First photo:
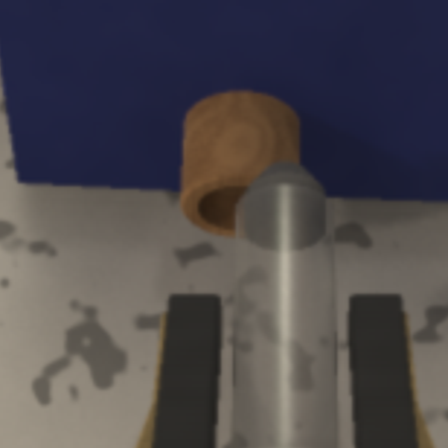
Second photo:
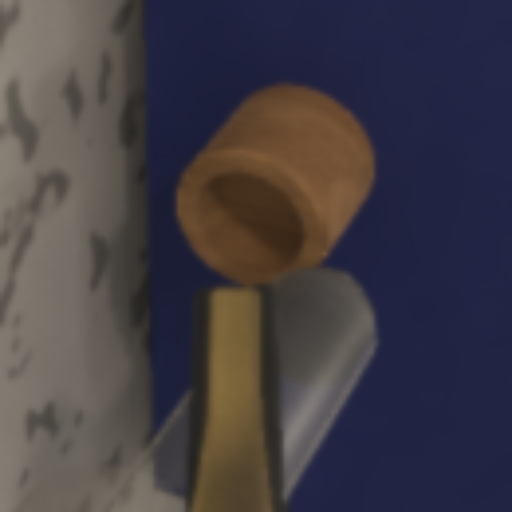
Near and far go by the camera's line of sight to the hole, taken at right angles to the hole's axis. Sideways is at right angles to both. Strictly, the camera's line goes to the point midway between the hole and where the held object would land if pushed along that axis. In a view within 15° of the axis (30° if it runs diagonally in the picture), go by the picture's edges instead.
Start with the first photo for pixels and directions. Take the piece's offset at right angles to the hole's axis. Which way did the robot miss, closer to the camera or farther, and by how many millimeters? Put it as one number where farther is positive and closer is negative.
-9 mm
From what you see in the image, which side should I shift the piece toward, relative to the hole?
The left
